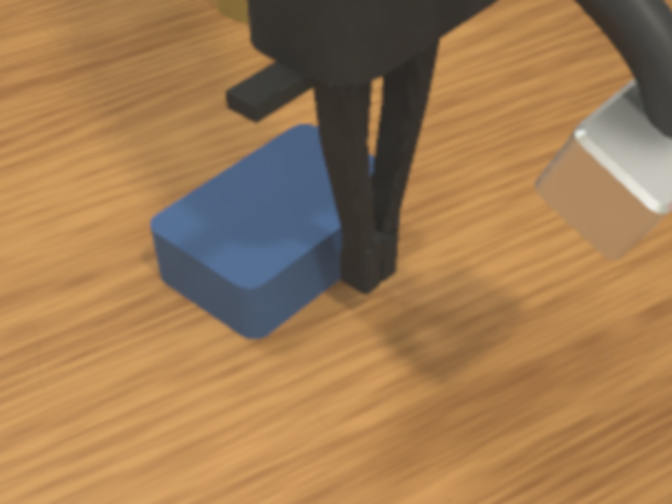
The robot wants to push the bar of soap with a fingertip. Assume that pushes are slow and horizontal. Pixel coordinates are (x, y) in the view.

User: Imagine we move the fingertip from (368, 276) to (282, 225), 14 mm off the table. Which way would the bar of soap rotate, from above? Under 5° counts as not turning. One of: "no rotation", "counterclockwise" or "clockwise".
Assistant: no rotation

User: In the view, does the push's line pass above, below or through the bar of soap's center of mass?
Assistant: Through it

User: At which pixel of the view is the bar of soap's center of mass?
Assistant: (280, 225)

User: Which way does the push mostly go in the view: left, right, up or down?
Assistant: left
